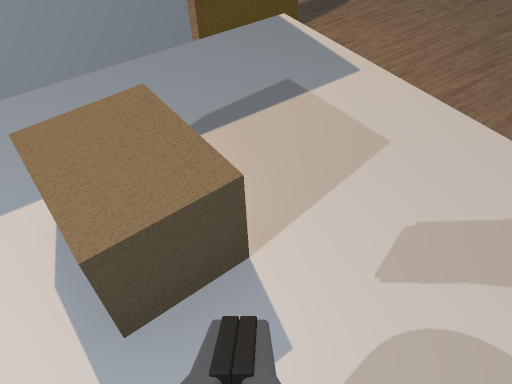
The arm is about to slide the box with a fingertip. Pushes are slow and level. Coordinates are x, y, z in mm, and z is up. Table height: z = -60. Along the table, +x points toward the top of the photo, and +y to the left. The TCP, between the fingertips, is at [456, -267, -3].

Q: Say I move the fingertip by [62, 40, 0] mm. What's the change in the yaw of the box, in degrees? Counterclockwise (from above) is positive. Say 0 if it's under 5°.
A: 0

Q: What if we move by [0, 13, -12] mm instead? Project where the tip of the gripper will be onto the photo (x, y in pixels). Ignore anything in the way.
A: [204, 360]

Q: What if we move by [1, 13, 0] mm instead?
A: [201, 341]

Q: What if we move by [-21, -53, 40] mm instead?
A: [468, 363]
